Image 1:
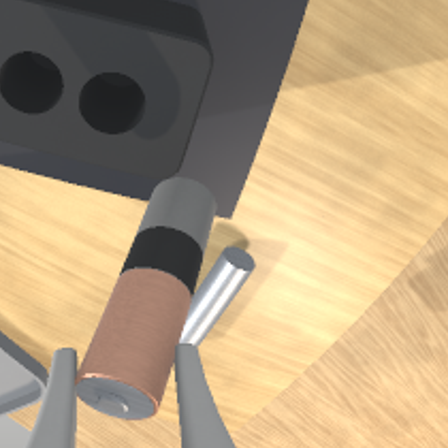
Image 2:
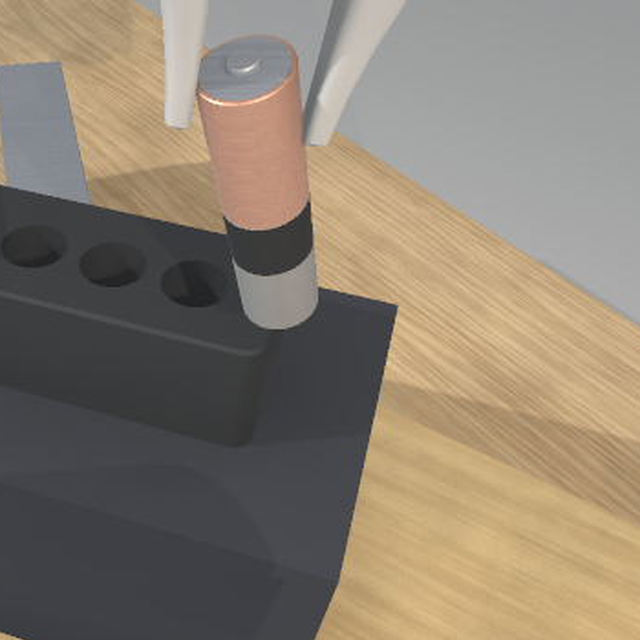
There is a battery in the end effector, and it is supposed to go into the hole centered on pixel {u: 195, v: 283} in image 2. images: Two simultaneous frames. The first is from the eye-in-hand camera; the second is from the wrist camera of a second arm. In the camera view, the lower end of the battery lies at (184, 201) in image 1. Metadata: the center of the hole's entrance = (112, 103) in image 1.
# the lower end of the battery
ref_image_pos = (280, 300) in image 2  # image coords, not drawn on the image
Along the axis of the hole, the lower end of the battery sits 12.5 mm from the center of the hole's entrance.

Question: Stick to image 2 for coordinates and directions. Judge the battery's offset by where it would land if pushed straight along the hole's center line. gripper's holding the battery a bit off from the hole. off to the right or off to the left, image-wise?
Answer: to the right
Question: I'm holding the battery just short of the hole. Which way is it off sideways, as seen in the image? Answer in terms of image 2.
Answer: Right.
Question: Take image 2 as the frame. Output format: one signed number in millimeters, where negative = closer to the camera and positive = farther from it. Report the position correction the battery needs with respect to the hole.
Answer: 16.7
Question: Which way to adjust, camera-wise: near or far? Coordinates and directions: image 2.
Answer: Far.
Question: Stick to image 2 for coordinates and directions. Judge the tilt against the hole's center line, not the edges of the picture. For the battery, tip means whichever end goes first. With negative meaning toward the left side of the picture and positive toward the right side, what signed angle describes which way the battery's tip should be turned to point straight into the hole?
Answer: -13°
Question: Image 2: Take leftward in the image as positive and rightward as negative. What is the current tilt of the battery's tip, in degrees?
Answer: -13°
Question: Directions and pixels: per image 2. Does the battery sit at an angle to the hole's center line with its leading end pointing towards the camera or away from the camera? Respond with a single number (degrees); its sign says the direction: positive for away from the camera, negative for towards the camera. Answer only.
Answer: 10
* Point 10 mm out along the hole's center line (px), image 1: (108, 122)
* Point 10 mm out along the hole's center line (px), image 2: (197, 246)
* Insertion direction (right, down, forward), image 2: [-0.02, 0.61, 0.79]
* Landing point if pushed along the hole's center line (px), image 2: (272, 346)
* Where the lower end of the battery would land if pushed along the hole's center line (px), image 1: (182, 173)
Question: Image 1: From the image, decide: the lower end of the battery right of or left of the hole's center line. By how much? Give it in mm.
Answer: Right, 17.1 mm
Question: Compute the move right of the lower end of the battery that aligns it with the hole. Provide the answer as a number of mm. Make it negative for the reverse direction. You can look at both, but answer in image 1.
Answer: -17.1
